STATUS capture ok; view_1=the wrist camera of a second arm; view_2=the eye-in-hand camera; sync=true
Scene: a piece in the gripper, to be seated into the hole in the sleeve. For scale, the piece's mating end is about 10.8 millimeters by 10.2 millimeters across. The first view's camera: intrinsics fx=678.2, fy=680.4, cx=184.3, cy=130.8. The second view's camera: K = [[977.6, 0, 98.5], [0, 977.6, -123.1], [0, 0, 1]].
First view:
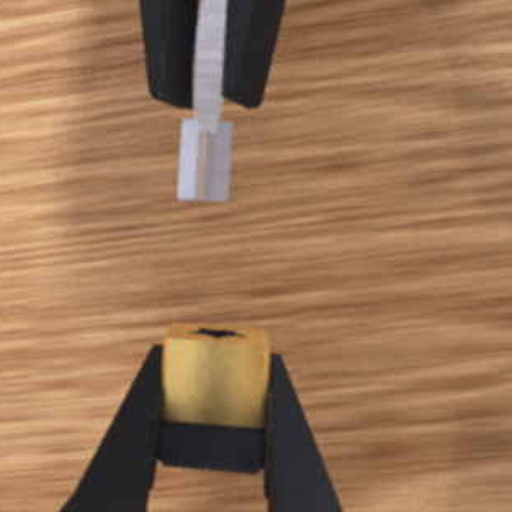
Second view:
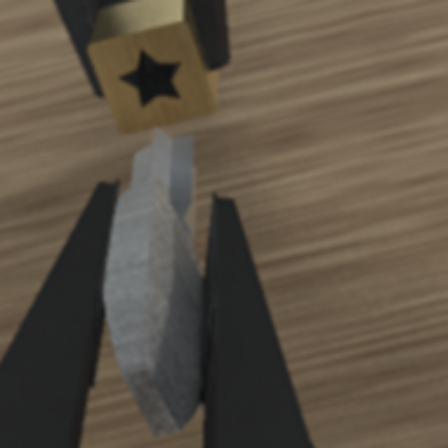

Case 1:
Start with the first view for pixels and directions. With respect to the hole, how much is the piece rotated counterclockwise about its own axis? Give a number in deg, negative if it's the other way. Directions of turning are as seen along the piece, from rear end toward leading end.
+5

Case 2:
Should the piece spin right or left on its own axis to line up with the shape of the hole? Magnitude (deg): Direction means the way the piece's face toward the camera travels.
5 deg left

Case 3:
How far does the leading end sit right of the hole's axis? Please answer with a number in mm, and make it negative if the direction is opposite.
-4.8

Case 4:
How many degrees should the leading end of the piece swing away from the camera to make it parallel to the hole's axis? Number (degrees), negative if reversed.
+2

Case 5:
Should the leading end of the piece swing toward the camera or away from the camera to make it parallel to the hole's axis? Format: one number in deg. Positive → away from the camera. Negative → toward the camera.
+2
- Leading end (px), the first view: (202, 201)
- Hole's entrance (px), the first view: (217, 333)
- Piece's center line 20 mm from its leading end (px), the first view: (207, 108)
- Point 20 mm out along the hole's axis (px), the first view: (222, 235)
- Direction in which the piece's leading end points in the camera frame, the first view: [-0.06, 0.98, -0.16]
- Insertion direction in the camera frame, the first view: [-0.06, 0.99, -0.13]
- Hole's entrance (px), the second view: (152, 79)
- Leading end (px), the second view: (167, 152)
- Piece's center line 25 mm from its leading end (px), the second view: (160, 255)
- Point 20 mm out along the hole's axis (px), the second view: (144, 136)
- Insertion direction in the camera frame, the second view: [0.12, -0.32, 0.94]
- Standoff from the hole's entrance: 27.0 mm
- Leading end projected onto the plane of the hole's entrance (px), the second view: (175, 72)
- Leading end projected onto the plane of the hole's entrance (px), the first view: (194, 331)

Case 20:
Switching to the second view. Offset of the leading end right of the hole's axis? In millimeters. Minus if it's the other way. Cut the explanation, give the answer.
+4.3

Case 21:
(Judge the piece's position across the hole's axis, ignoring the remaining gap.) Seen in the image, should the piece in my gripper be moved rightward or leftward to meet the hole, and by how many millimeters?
Leftward, 4.3 mm

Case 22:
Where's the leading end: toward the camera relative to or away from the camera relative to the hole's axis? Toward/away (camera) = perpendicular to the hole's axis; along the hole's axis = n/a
Toward

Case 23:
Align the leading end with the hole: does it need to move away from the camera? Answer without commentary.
Yes
